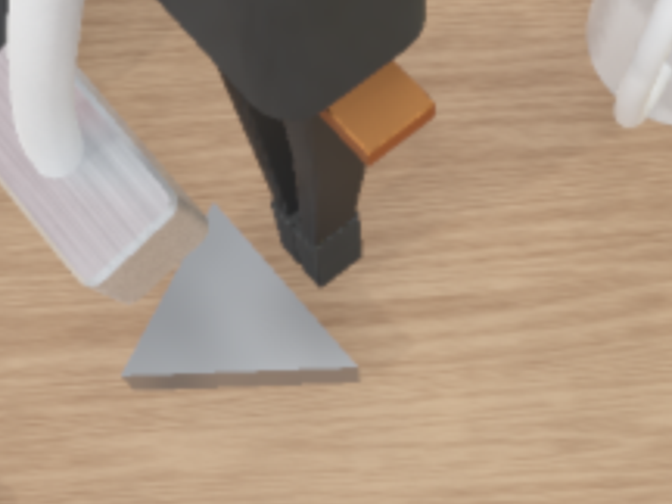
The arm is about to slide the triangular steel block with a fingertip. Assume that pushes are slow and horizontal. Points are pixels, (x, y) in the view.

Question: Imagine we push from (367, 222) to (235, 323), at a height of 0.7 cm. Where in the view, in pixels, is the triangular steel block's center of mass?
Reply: (234, 322)

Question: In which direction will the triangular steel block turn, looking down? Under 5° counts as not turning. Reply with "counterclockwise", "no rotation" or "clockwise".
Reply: no rotation
